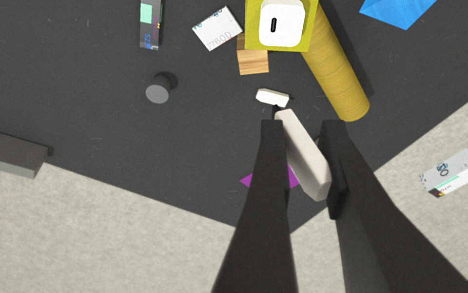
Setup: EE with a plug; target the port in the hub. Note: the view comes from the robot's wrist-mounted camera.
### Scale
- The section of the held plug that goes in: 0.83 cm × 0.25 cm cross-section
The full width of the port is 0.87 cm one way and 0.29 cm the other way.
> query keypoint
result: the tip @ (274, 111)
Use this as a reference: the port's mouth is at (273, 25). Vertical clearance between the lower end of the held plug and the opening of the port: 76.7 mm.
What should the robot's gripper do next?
Swing the plug's tail end 19° left and 5° closer to the camera, pivoting on its tip. Turn it 3° clockwise, as seen from its tail end. Move the plug 4 mm right and 1 mm farther from the camera. Then push it straight in.

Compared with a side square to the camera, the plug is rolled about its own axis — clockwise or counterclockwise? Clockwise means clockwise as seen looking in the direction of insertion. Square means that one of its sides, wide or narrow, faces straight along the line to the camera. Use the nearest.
clockwise

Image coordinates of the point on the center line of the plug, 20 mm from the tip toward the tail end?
(296, 146)

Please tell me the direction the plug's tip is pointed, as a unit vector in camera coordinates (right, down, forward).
[-0.33, -0.69, 0.64]

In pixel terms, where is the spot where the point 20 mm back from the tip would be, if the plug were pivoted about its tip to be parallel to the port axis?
(277, 147)

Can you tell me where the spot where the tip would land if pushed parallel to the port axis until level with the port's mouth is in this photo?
(266, 24)

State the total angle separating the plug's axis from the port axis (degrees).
20
